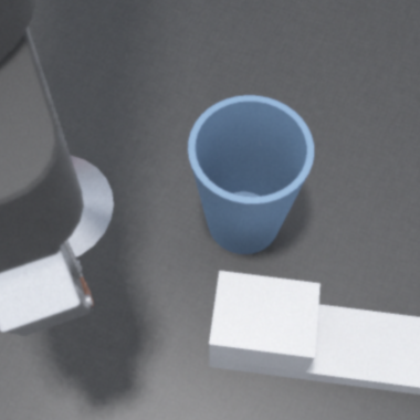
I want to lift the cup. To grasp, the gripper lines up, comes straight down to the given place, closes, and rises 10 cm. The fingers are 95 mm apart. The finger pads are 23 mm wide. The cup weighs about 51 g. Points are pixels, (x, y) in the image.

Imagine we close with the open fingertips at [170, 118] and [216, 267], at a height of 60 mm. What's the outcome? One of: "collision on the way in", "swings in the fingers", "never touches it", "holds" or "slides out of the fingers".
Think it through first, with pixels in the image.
Way in: clear.
The fingers overlap it by 30 mm from their tips.
They meet a corner or a slope.
That's too steep for friction to hold.
Answer: slides out of the fingers
